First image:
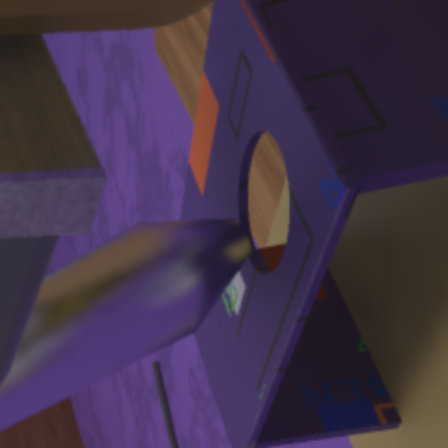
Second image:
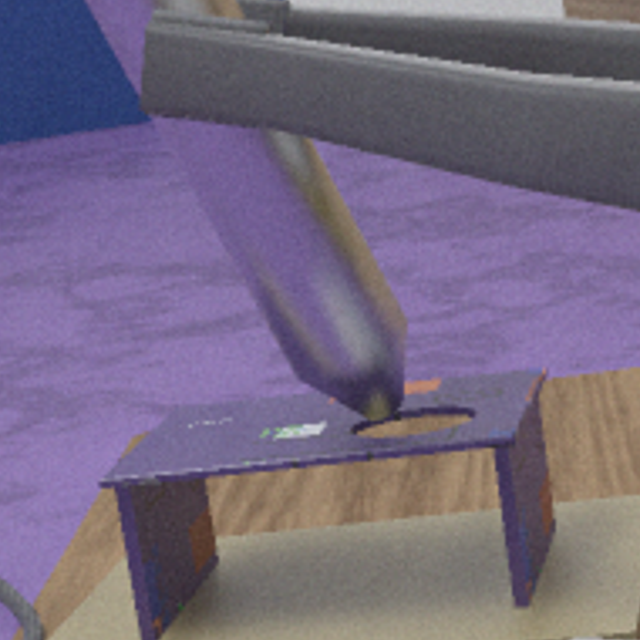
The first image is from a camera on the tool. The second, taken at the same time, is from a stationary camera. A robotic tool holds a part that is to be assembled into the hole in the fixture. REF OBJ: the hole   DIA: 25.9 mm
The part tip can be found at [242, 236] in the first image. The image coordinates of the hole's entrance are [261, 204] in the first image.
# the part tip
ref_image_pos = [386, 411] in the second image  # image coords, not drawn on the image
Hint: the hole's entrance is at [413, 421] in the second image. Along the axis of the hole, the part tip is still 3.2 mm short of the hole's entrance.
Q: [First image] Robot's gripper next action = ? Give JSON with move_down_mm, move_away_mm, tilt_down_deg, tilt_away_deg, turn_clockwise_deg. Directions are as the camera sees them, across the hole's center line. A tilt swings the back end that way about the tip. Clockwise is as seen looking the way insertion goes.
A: {"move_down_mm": -5.0, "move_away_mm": -1.7, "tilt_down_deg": -20, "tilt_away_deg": -7, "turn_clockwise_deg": 0}
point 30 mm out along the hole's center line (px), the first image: [98, 239]
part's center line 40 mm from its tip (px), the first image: [52, 339]
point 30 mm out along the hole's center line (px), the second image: [392, 275]
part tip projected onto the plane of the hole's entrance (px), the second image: [388, 426]
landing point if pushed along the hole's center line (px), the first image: [259, 232]
